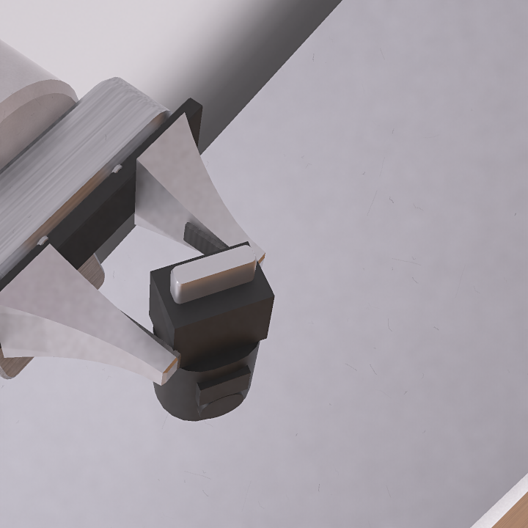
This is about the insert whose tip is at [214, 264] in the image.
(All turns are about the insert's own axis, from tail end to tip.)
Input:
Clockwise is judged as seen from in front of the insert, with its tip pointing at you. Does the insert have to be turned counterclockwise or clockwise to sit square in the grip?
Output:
Counterclockwise
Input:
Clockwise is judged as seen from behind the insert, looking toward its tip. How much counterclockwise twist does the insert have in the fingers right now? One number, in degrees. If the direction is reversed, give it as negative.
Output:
32
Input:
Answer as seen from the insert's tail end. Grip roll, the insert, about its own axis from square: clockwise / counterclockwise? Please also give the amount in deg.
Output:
Counterclockwise, 32°
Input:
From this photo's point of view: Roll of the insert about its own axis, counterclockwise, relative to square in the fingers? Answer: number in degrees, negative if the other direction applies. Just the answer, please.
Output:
-32
